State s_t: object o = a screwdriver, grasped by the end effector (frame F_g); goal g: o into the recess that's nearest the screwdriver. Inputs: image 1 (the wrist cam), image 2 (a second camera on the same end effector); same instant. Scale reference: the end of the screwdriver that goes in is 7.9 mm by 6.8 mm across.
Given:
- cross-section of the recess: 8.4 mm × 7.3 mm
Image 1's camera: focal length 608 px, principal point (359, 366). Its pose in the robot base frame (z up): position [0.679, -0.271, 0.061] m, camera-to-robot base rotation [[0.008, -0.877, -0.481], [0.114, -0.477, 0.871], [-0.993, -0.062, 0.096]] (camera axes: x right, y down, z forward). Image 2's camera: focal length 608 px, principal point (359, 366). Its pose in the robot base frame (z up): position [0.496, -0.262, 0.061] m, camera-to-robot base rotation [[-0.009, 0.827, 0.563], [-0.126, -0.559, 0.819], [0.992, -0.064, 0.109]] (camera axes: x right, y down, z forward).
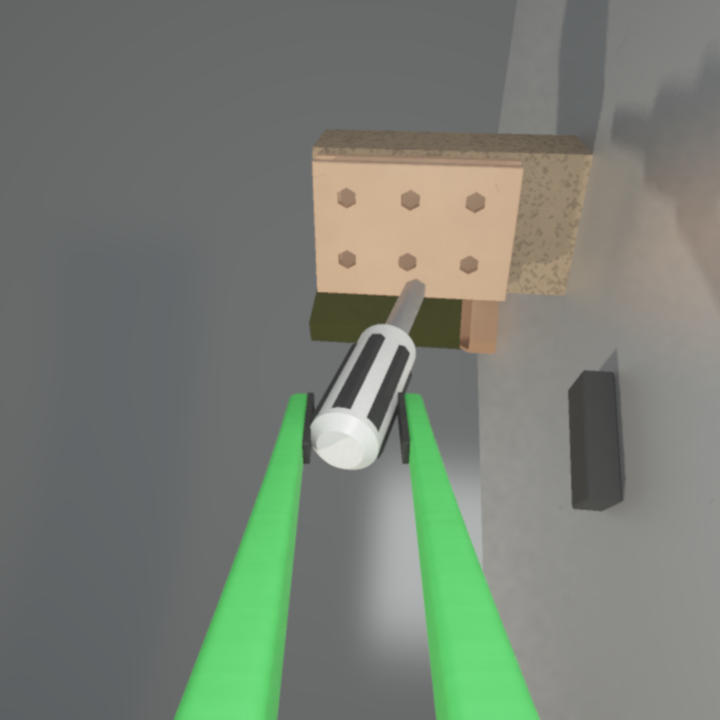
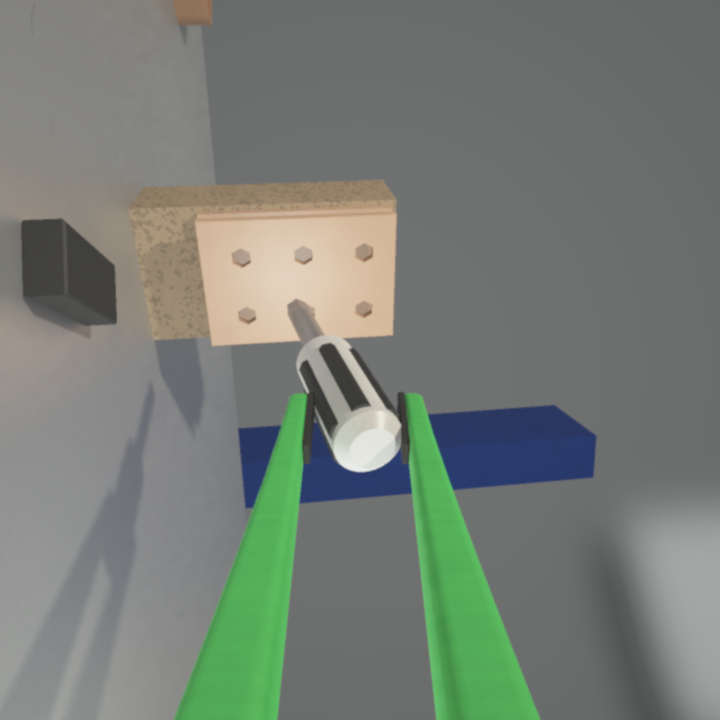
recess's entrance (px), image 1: (407, 262)
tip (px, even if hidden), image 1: (416, 288)
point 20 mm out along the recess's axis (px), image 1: (405, 282)
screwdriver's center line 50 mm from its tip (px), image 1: (379, 364)
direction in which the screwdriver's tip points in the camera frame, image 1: [0.28, -0.54, 0.79]
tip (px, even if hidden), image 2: (296, 308)
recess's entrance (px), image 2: (303, 255)
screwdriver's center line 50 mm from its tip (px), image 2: (332, 373)
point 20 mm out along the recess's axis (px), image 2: (305, 273)
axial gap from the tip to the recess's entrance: 37.1 mm
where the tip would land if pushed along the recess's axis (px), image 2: (293, 270)
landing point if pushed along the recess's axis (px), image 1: (419, 248)

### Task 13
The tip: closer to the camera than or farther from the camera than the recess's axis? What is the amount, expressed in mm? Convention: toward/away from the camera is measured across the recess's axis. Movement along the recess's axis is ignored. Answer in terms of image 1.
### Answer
closer, 6.3 mm

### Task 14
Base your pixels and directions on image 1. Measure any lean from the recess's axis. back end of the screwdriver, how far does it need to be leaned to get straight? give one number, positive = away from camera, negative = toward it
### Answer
-2.1°

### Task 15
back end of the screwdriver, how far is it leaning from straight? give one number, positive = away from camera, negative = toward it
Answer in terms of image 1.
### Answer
+2.1°

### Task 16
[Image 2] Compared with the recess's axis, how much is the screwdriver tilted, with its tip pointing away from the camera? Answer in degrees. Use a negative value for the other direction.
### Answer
1.0
